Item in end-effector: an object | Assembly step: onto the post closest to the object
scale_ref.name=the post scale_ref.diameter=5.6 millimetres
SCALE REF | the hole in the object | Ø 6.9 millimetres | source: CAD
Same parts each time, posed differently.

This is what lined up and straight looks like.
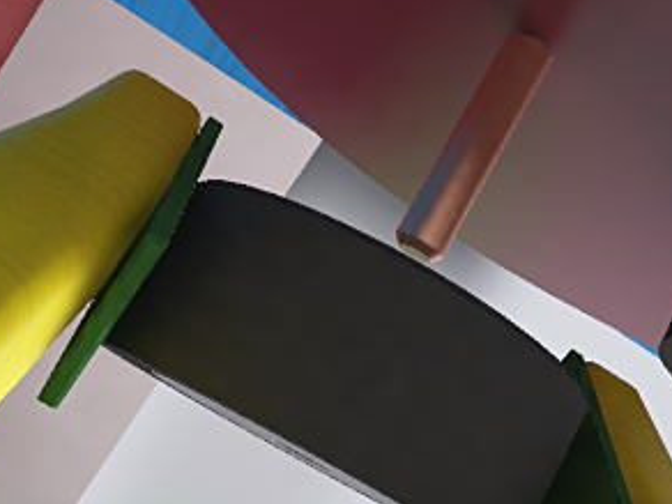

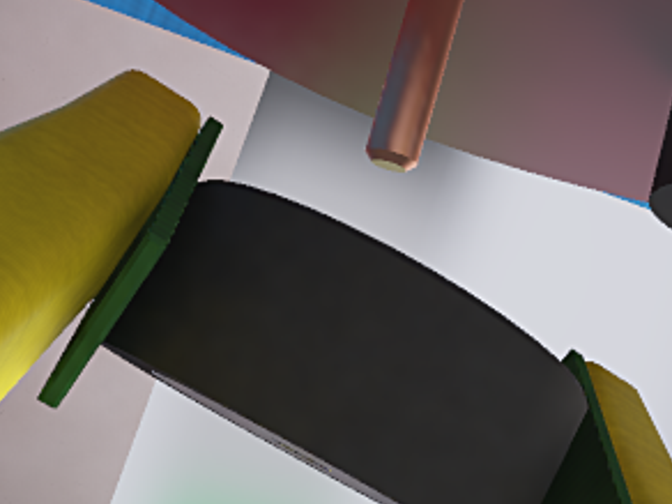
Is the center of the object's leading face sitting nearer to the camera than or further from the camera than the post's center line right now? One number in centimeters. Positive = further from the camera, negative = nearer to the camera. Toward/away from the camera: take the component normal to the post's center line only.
0.17

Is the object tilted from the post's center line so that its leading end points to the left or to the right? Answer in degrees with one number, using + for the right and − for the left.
13.4

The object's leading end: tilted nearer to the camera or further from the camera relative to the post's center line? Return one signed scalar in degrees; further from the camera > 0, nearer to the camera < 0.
4.3
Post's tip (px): [388, 166]
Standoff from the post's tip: 1.32 cm

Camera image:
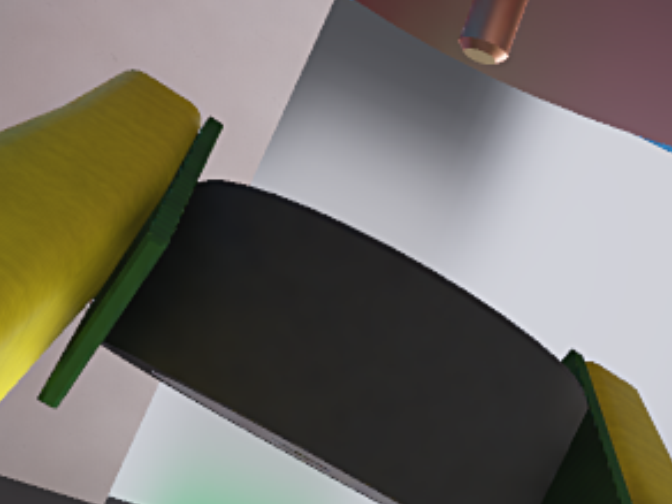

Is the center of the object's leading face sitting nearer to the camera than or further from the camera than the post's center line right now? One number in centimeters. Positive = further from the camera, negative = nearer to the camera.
-0.20

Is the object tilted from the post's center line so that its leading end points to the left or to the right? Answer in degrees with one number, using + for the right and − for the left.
9.0

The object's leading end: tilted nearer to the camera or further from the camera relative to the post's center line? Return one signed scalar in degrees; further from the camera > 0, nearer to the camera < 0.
5.1
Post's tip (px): [480, 56]
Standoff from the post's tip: 2.85 cm

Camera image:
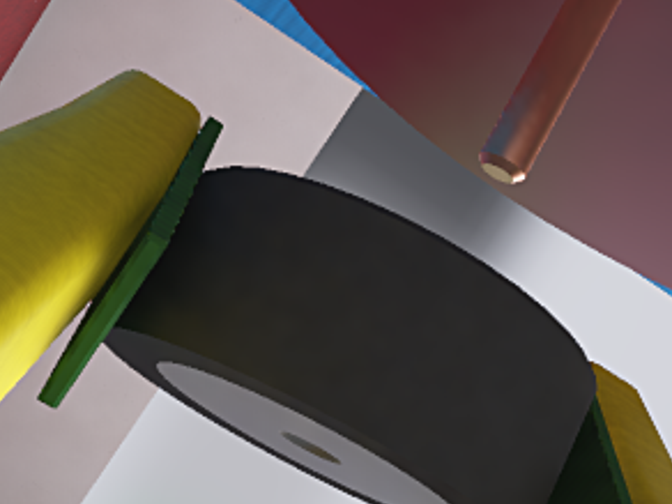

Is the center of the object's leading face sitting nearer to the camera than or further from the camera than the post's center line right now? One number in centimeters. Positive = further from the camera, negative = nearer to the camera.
-0.12

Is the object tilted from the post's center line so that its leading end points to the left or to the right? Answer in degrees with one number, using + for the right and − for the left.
-1.4

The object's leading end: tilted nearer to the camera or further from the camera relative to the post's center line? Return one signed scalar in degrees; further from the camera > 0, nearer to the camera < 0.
5.0
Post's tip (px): [497, 173]
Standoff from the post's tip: 1.73 cm

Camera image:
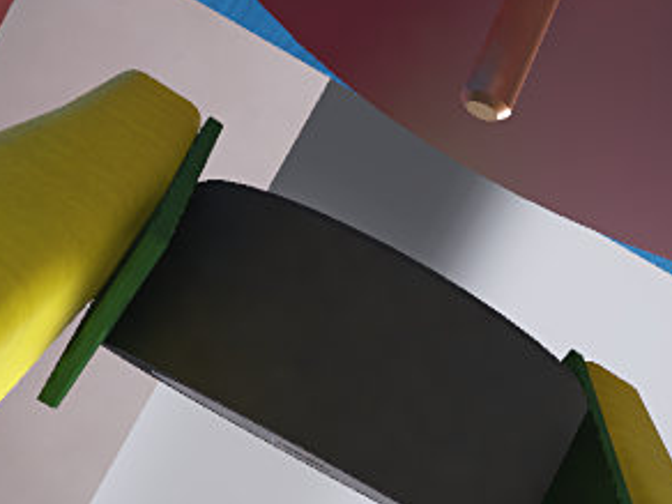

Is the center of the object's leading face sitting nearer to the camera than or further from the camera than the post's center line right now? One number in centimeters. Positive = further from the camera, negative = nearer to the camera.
0.30

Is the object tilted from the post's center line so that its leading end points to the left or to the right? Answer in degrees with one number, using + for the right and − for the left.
5.1

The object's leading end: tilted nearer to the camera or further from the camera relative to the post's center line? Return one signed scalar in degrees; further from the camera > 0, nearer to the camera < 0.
-2.5
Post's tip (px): [482, 111]
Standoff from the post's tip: 2.21 cm

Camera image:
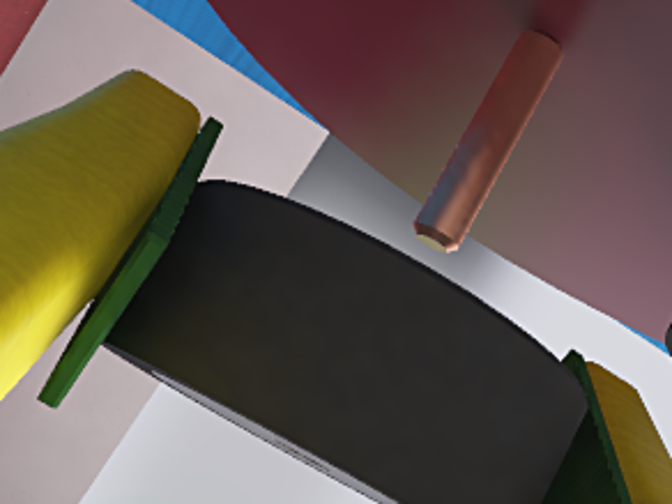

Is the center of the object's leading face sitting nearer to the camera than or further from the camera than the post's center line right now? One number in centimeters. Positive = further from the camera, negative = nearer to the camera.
-0.41

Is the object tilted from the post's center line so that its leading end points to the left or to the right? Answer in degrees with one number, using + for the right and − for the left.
0.0

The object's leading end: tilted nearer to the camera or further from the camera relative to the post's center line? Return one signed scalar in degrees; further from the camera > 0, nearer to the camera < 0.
0.0
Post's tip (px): [431, 243]
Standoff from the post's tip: 0.85 cm

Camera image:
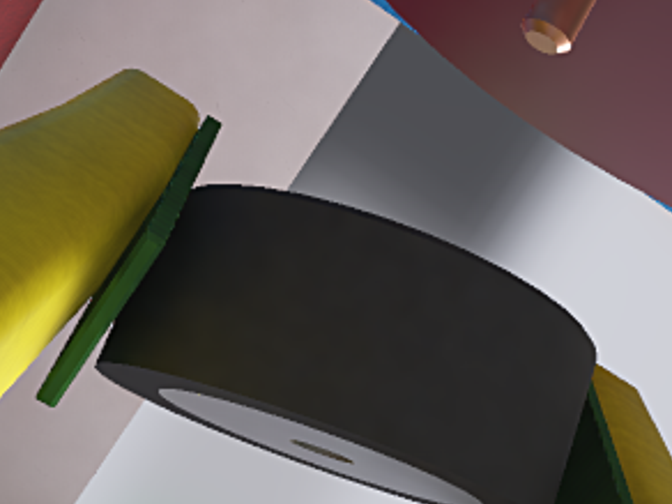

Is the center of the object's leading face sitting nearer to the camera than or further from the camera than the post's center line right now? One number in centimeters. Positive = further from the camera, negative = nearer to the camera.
0.65

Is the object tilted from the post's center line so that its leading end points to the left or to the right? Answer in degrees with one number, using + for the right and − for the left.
-9.0

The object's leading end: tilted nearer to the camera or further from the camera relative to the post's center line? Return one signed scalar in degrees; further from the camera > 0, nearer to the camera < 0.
3.3
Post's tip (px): [541, 42]
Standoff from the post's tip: 2.93 cm

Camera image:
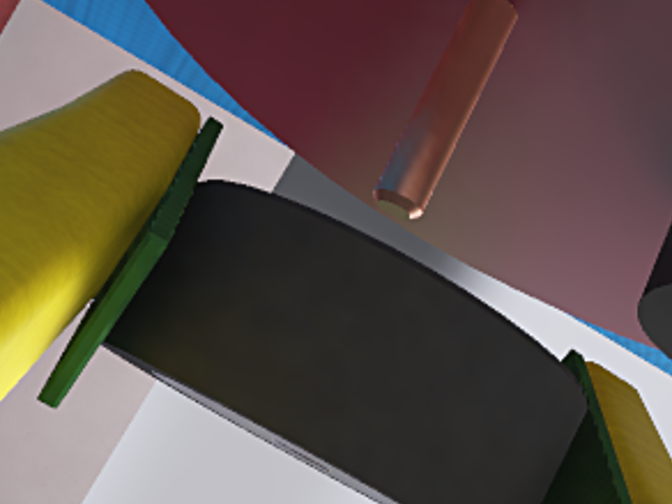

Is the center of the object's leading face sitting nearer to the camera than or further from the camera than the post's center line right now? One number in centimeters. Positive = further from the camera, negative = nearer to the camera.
0.12

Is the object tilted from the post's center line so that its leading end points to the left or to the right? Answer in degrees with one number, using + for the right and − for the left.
3.3

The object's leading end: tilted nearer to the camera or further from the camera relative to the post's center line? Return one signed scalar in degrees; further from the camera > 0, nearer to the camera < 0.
-4.0
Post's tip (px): [393, 210]
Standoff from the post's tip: 0.86 cm
